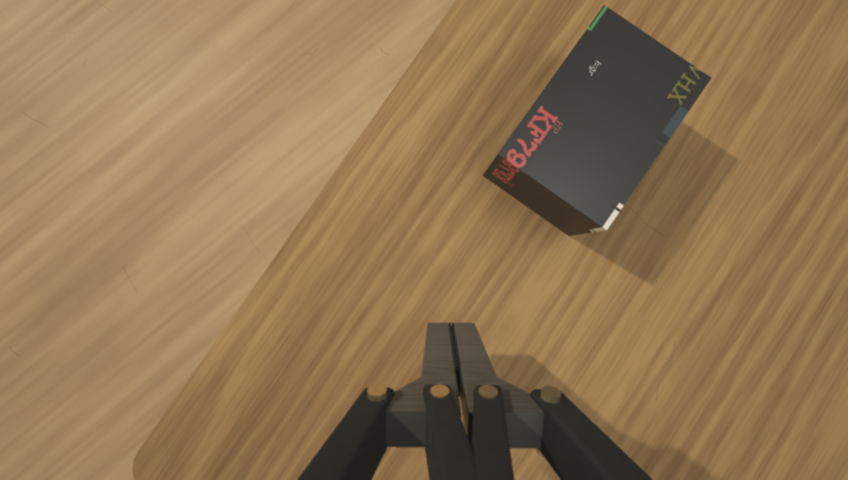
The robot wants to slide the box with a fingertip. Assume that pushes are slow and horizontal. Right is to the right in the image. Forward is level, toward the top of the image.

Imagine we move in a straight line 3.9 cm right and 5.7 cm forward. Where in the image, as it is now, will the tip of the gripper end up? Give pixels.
(556, 178)

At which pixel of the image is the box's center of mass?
(584, 132)

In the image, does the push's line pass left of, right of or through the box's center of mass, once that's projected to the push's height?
Through it

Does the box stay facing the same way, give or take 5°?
Yes.

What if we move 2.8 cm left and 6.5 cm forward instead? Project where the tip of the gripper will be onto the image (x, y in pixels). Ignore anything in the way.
(375, 156)
